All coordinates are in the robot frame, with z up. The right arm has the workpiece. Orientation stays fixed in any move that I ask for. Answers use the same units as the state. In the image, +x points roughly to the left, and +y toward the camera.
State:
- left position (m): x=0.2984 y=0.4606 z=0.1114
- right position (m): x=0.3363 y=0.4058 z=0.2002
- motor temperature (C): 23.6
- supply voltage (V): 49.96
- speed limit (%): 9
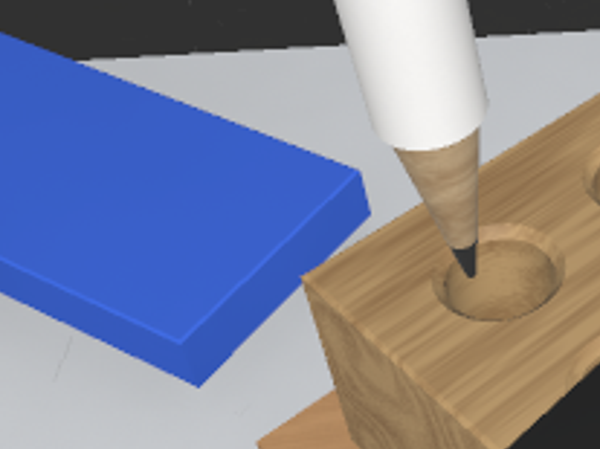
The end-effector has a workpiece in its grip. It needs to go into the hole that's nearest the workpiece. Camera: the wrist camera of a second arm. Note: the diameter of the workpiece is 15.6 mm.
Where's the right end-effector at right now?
x=0.3363 y=0.4058 z=0.2002
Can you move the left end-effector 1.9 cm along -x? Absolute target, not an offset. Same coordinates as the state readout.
x=0.2794 y=0.4606 z=0.1114
